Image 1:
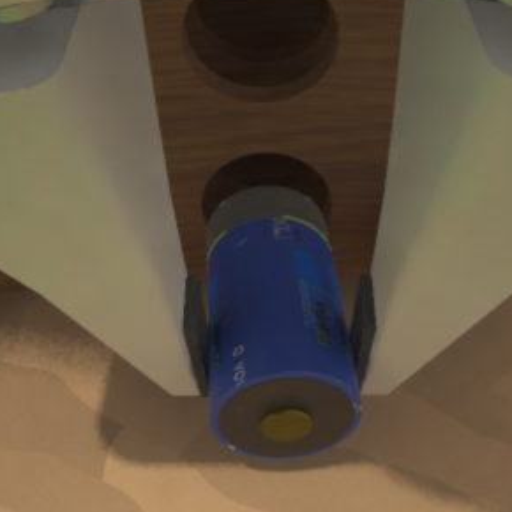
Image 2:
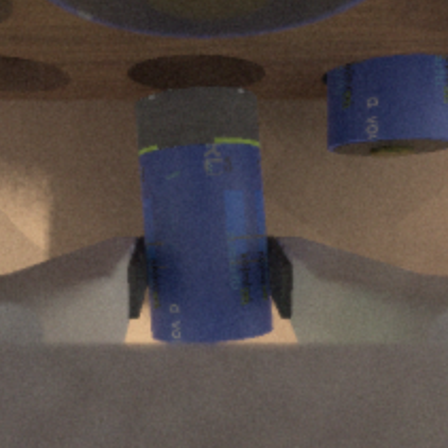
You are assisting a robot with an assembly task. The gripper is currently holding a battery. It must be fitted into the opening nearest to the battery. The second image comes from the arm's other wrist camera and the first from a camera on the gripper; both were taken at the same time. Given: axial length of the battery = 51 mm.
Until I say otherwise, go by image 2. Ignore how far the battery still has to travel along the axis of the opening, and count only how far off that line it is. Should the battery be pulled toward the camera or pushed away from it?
pulled
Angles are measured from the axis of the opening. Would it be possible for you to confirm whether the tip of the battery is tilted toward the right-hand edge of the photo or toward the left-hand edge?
It is tilted toward the left-hand edge.
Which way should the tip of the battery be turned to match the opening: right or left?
Right
